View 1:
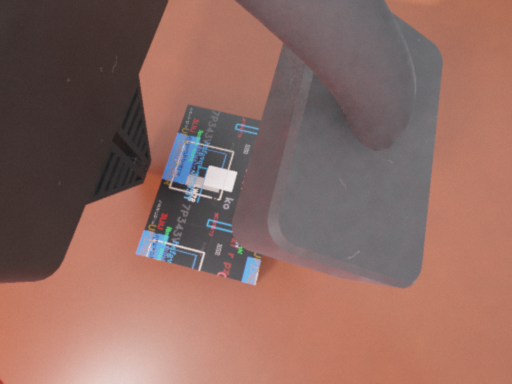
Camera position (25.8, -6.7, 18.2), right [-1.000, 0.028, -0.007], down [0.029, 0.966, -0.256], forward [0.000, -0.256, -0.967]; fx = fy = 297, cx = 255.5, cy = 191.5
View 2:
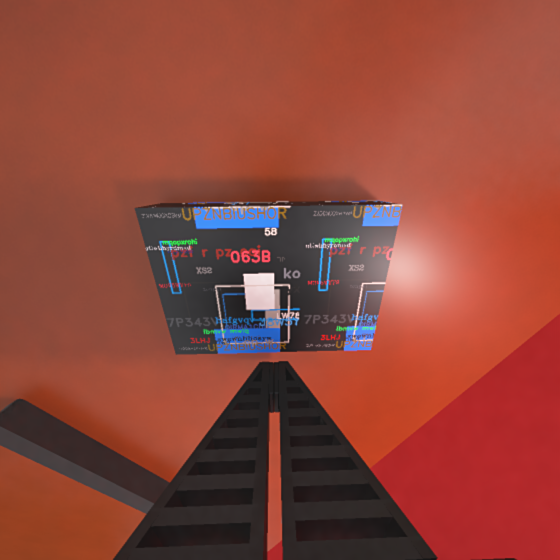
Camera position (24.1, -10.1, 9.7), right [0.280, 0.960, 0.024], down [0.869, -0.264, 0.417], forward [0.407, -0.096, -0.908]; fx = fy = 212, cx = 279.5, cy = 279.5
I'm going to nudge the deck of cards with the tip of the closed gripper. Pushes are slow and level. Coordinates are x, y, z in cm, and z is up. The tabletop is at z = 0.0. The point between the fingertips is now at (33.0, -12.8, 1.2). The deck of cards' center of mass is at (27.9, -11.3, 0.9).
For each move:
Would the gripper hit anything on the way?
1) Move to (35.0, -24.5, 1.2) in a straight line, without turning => No.
